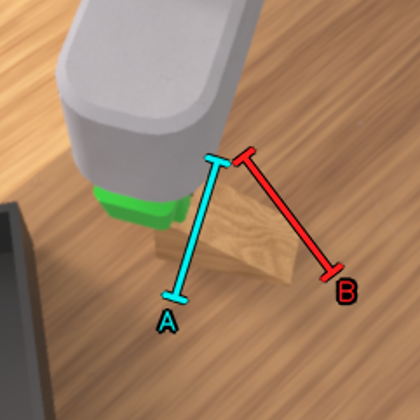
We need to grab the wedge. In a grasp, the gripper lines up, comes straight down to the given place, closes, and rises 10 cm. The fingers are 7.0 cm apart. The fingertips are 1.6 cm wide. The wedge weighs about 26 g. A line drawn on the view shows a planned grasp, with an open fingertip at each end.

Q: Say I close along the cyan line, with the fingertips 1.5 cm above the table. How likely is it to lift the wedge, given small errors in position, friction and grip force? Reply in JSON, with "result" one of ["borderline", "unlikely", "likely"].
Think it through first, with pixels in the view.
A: Open fingertips: [174, 297] and [217, 160]
Way in: clear.
The fingers overlap it by 2.4 cm from their tips.
Width at the pads: 3.0 cm
Once gripped, the pads press on it head-on.
Weight: about 26 g
Center of mass: [210, 225], 0.6 cm horizontally from the middle of where it's gripped
The pads can hold that.
Answer: {"result": "likely"}
